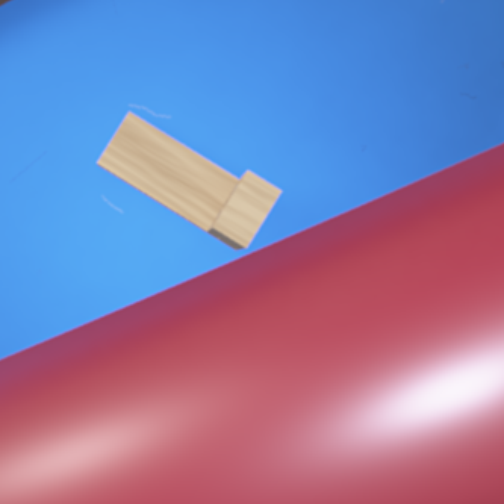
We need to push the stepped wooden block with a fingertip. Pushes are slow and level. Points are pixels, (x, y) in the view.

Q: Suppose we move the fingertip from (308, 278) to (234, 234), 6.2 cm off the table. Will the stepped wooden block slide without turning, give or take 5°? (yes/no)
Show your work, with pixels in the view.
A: In the view, it goes mostly left.
The center of mass is at (208, 194). Projected to the push's height, it's at (212, 189).
The push's line passes below the center of mass.
Pushing left, below the center of mass, turns it clockwise.
Answer: no
